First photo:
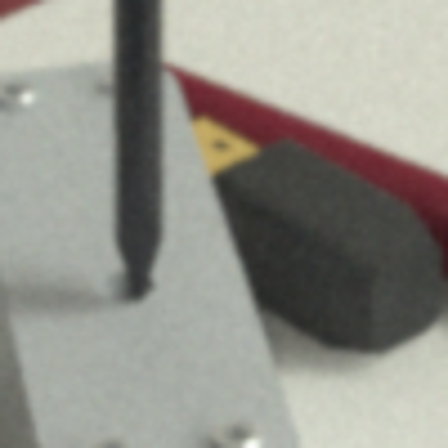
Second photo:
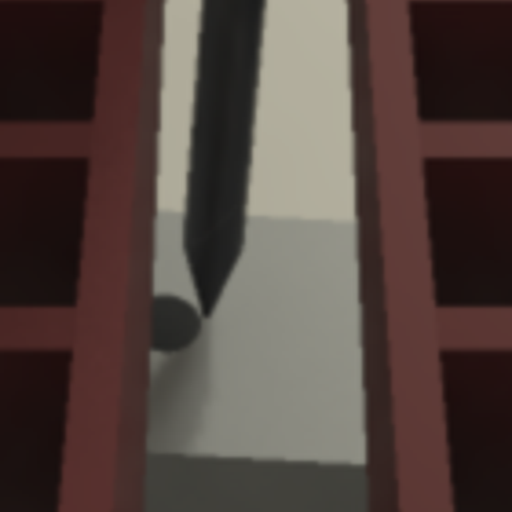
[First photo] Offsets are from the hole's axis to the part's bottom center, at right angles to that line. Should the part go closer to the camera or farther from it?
Farther
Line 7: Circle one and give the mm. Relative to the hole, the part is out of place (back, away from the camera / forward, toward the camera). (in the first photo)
Forward, toward the camera, 2.5 mm
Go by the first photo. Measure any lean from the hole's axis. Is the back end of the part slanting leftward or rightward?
It slants rightward.
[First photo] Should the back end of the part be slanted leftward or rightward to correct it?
It should be slanted leftward.
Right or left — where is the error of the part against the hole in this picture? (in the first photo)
Right
